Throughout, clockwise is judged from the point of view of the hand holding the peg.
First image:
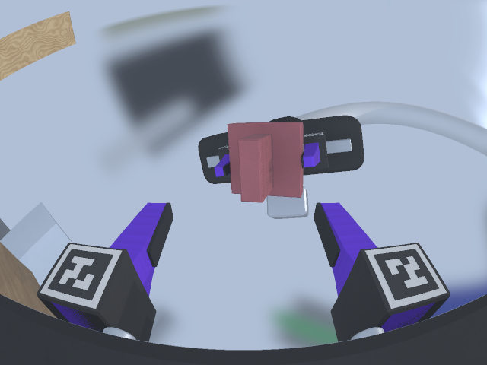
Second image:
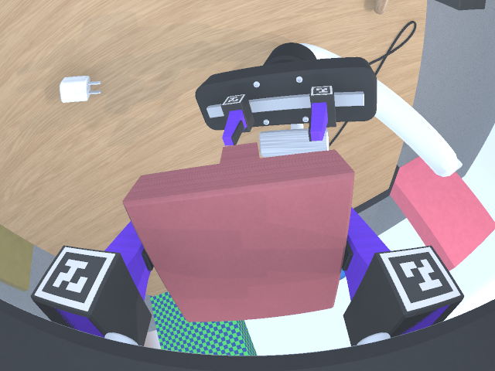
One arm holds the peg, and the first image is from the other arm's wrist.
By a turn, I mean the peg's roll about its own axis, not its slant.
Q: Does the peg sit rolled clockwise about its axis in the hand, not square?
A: No

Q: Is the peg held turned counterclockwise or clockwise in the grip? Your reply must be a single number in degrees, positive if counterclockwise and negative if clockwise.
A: +8
